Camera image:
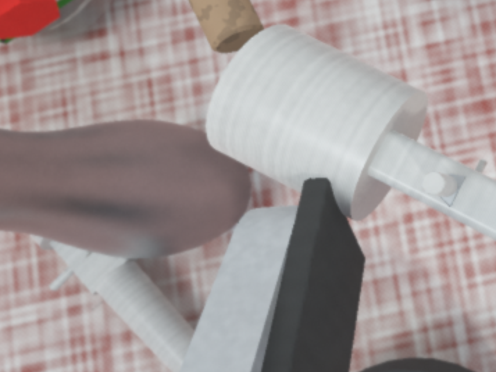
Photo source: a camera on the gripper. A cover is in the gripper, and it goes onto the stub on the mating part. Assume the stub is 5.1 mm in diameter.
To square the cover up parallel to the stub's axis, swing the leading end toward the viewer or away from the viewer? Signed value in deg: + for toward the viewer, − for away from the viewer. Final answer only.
12
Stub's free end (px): (239, 41)
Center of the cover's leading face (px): (252, 86)
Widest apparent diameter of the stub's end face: 56 px
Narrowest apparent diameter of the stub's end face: 20 px
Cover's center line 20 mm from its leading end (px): (437, 178)
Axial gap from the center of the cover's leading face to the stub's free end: 4.3 mm
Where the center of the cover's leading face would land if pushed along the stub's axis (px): (233, 47)
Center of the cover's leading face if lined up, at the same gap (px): (258, 80)
